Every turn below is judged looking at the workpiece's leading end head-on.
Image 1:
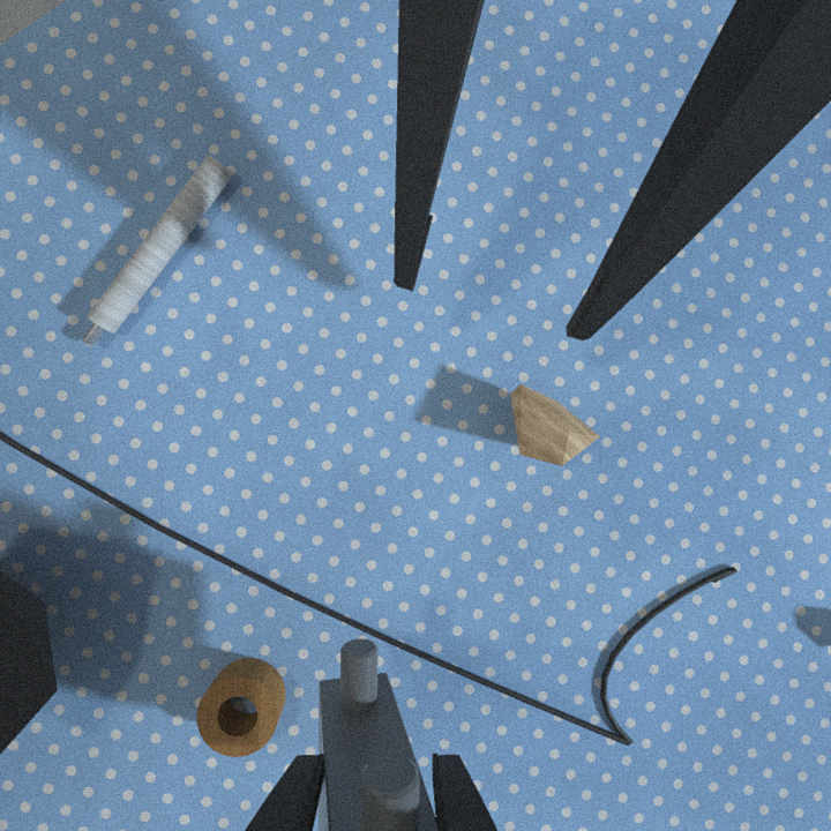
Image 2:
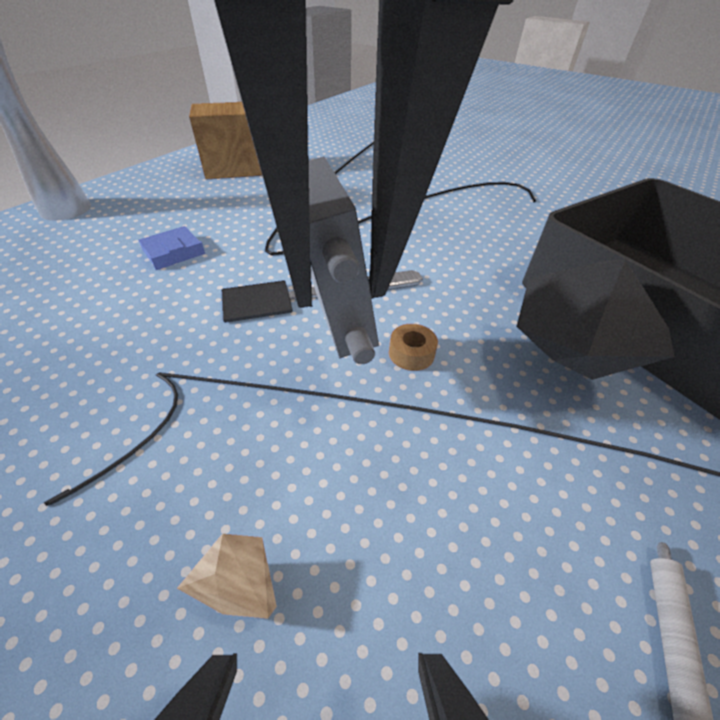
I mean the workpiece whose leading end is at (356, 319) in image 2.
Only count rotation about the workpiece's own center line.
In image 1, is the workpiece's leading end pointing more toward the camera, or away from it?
toward
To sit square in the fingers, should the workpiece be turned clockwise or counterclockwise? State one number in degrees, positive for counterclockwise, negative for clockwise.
-12
